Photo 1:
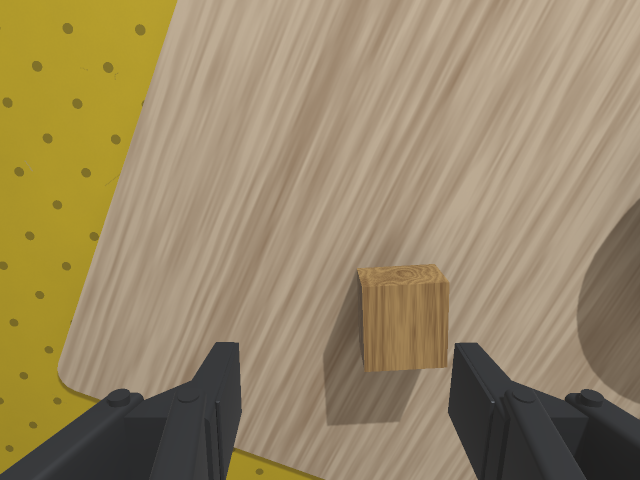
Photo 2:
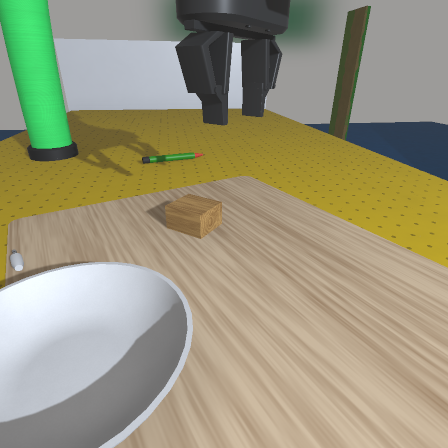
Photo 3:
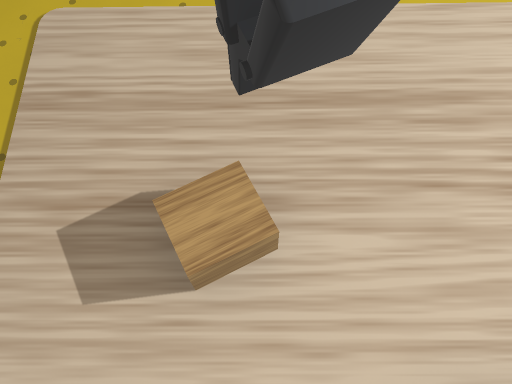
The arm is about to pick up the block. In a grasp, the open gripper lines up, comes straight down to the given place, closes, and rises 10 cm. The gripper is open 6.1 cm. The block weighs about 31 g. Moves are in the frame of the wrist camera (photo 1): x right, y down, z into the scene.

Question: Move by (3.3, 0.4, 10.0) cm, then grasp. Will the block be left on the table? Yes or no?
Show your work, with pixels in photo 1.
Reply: Open fingertips: (339, 325) and (458, 325)
Their height above the table: 1.8 cm
Way in: clear.
The fingers overlap it by 0.9 cm from their tips.
Width at the pads: 4.2 cm
Once gripped, the pads press on it head-on.
Weight: about 31 g
Center of mass: (400, 316), 0.3 cm horizontally from the middle of where it's gripped
The pads can hold that.
Answer: No

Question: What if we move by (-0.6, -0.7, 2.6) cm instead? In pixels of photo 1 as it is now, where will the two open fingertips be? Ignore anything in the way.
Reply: (235, 335) and (411, 336)
